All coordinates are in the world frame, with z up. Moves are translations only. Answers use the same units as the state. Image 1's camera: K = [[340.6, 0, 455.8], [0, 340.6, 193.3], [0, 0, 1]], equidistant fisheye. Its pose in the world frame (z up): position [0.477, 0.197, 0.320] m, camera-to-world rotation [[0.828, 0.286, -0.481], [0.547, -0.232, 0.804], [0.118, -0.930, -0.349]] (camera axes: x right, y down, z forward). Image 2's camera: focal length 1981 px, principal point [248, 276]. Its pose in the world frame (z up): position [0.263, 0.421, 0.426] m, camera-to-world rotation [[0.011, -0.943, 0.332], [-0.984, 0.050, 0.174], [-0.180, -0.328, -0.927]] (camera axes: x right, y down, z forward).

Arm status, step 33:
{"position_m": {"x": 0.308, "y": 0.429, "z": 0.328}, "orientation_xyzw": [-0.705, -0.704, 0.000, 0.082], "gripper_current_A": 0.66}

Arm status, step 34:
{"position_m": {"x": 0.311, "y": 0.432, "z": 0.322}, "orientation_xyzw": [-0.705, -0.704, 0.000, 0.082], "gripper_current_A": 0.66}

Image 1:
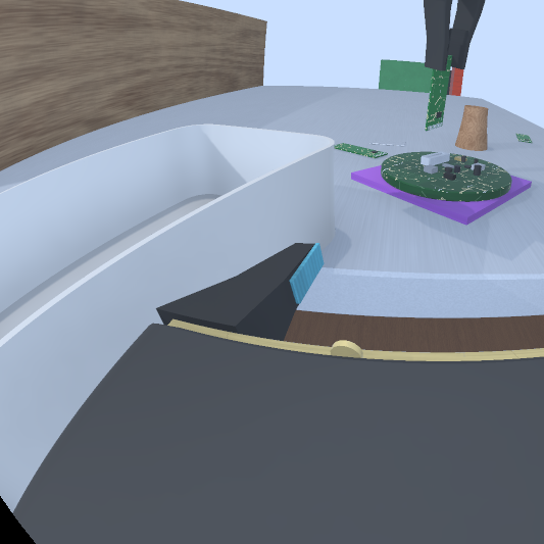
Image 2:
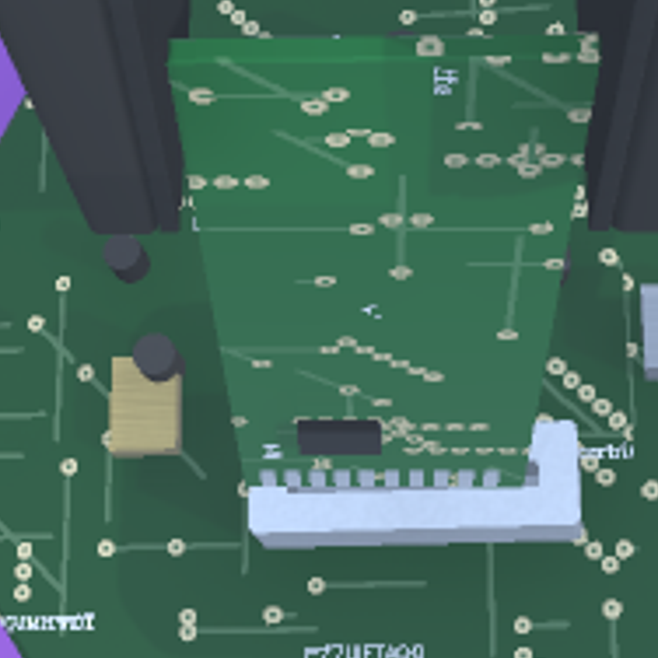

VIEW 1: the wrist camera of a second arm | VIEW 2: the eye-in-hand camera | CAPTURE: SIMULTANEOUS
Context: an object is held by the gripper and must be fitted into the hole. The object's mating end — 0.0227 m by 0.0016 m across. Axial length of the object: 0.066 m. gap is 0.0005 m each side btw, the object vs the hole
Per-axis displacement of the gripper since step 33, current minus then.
{"x": 0.003, "y": 0.003, "z": -0.006}
